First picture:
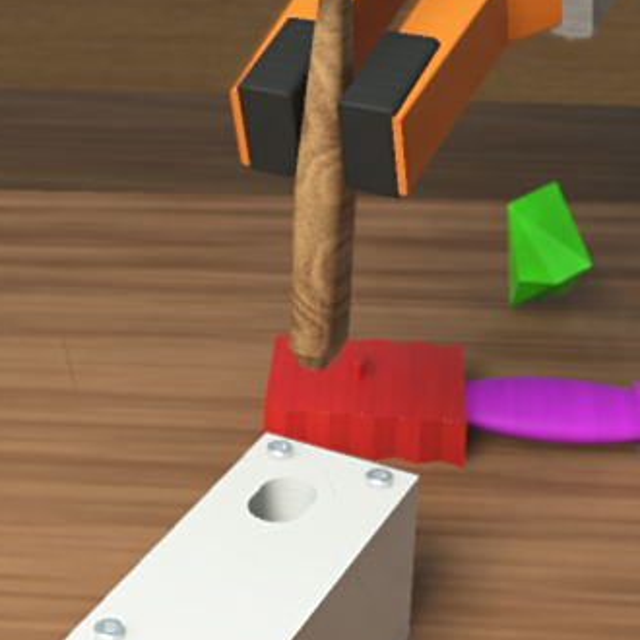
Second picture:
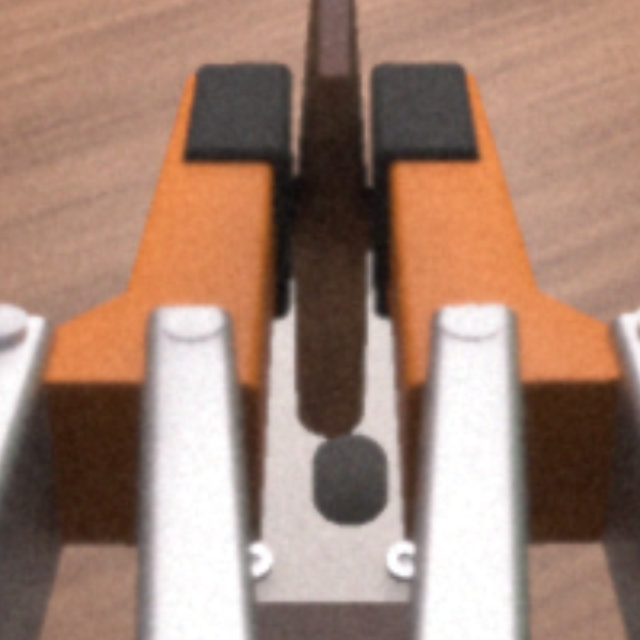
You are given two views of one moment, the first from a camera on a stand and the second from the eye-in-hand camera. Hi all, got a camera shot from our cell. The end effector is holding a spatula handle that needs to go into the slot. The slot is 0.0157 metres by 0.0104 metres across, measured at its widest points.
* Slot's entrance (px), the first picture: (282, 499)
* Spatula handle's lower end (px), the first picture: (318, 360)
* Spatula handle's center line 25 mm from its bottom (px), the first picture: (324, 231)
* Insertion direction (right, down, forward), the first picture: [0.04, 0.92, 0.38]
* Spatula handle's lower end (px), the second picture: (330, 410)
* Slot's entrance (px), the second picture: (350, 478)
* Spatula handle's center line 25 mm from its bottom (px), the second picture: (331, 281)
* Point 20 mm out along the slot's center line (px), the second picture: (351, 389)
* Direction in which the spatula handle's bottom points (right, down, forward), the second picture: [0.00, 0.74, 0.68]
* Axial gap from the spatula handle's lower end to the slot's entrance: 26 mm
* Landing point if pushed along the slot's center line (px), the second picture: (330, 525)
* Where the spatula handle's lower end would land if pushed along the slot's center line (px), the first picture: (313, 483)
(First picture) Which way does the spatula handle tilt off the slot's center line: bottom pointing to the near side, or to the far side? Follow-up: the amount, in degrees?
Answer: 2 deg to the near side
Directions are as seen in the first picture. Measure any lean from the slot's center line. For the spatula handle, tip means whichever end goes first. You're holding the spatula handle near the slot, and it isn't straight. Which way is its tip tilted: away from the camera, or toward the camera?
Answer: toward
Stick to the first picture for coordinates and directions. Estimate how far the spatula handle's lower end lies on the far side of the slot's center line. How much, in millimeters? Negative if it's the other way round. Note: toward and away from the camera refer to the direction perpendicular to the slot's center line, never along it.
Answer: 6
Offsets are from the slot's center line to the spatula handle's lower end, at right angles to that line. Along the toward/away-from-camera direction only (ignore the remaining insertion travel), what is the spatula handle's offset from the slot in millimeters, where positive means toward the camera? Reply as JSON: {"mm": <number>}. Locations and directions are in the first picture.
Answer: {"mm": -6}
